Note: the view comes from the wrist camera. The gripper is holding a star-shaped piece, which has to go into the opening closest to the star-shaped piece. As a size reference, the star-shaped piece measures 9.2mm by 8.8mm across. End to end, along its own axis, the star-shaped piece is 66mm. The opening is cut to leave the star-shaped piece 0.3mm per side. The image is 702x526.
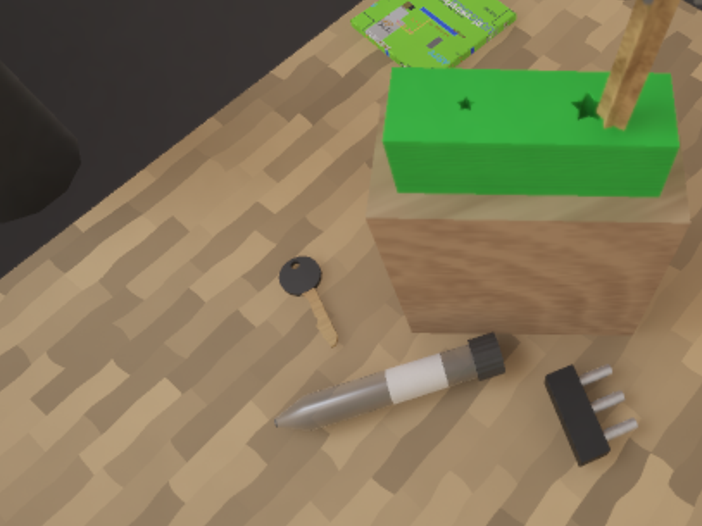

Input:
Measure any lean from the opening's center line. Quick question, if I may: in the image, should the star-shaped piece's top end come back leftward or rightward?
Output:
It should come back 5.6° leftward.
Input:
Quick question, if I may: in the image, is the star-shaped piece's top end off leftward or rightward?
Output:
It is off 5.6° rightward.
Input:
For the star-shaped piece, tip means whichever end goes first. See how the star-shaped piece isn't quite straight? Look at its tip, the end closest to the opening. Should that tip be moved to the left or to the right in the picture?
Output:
Right
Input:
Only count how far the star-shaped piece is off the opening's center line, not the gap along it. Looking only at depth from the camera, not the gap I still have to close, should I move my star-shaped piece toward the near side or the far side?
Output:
Toward the far side.
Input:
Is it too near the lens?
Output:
Yes
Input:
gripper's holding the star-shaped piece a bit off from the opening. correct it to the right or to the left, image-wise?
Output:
to the left
